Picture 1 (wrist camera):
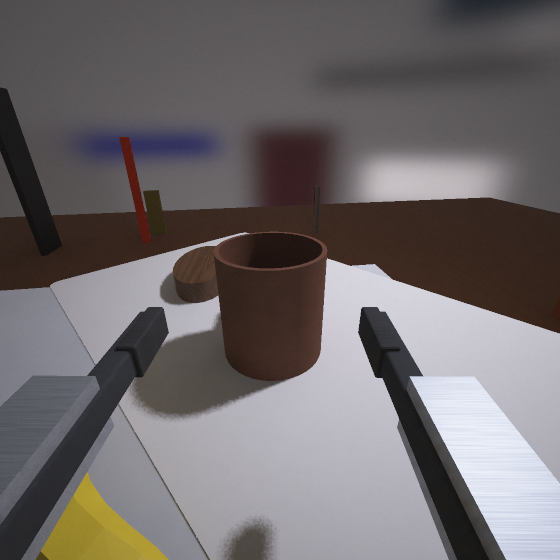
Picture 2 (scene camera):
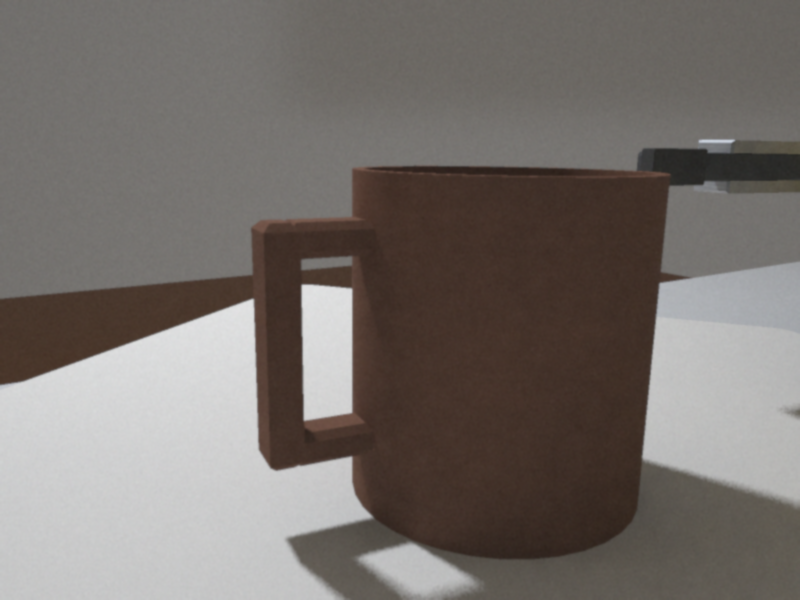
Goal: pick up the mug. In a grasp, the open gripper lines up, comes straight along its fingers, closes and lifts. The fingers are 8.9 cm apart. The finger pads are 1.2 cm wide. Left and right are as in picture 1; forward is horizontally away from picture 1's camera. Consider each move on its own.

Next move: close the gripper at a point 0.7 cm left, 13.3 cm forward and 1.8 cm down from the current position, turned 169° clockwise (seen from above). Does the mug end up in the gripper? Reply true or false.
true

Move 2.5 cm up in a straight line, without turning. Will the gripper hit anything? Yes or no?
No
